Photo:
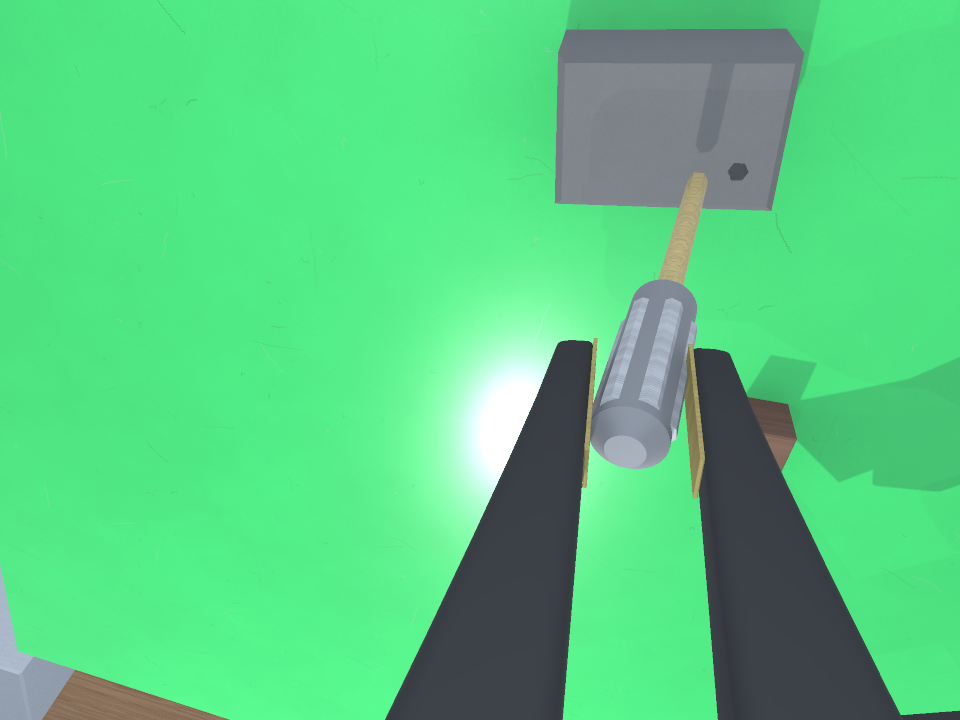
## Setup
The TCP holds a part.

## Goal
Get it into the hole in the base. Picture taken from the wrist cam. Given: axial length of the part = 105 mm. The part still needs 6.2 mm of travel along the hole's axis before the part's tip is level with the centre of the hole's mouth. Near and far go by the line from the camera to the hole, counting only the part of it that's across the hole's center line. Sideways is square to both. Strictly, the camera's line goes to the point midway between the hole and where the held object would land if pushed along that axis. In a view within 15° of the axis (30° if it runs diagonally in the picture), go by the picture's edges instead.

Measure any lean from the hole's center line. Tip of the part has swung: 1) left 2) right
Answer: 2

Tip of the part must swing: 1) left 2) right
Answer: 1

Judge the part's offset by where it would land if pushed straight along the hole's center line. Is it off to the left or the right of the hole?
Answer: left

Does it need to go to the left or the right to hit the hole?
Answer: right

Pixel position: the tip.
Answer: [698, 180]

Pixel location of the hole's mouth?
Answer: [737, 171]

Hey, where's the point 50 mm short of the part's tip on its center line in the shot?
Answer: [672, 274]

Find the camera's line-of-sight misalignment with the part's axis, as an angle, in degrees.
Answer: 22.3°

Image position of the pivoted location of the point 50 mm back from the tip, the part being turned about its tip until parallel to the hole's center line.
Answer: [714, 276]

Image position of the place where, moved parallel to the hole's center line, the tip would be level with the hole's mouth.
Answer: [696, 171]

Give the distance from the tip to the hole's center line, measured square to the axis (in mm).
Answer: 10 mm
